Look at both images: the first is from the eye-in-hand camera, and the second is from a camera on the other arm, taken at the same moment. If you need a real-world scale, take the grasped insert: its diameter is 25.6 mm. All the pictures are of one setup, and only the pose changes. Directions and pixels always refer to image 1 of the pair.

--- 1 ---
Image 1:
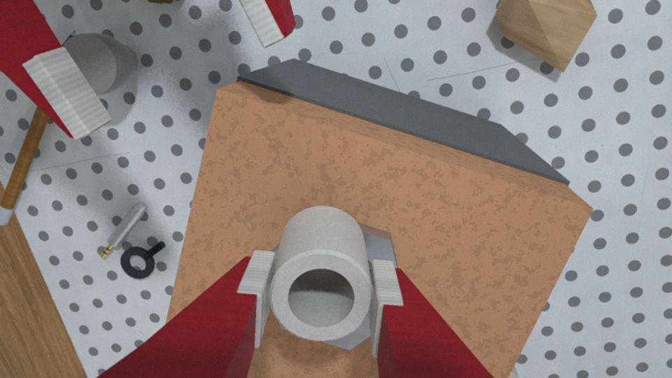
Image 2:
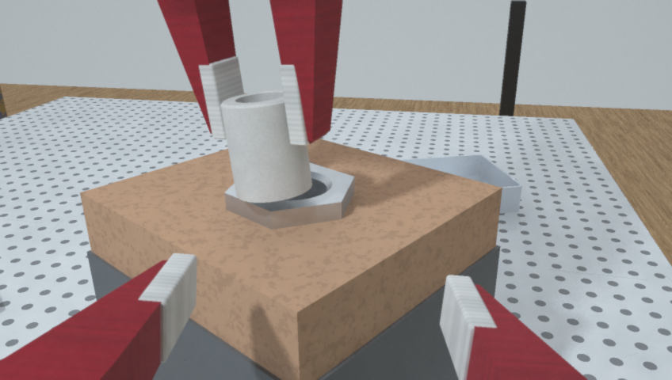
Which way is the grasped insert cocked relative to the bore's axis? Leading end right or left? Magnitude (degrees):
Left, 6 degrees

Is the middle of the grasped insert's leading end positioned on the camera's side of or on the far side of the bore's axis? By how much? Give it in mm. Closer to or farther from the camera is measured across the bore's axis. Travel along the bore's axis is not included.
Camera's side, 15.4 mm
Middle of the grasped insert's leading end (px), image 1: x=322, y=245

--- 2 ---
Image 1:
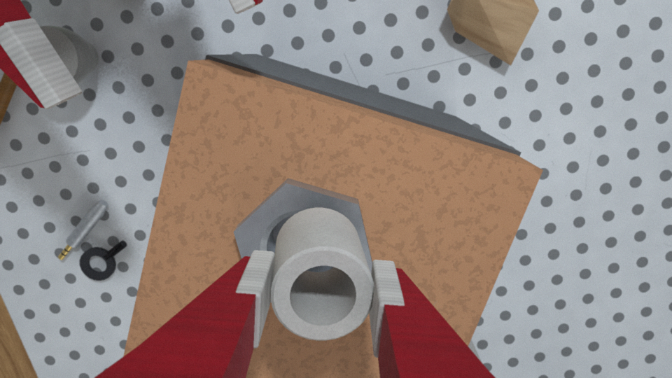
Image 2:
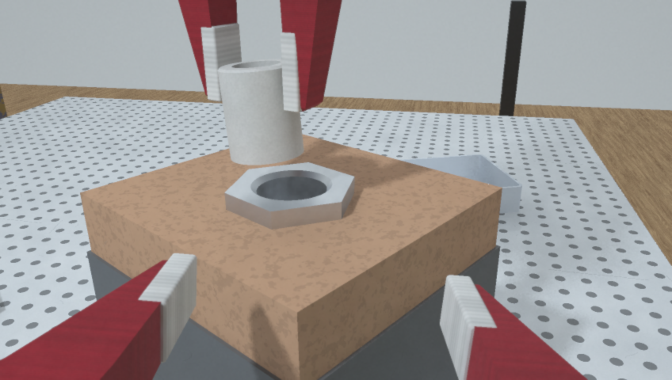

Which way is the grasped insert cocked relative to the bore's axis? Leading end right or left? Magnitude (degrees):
Left, 5 degrees

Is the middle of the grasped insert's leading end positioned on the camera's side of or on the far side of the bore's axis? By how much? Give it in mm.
Camera's side, 7.7 mm
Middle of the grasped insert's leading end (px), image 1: x=318, y=247

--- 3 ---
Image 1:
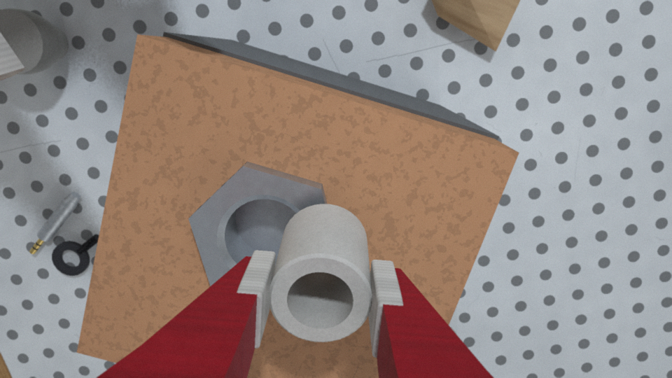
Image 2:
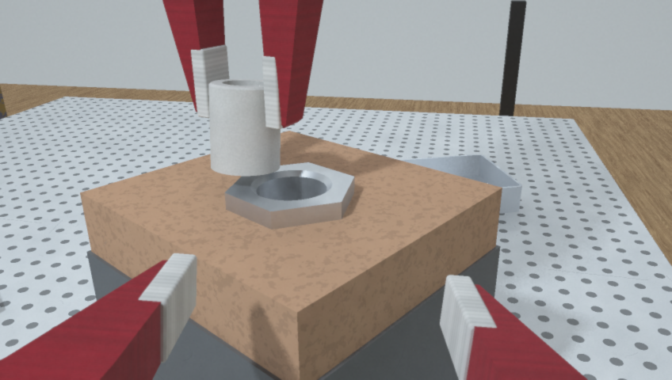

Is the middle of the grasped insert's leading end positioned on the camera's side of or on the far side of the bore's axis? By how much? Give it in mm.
Camera's side, 5.6 mm
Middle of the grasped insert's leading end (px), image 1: x=324, y=242
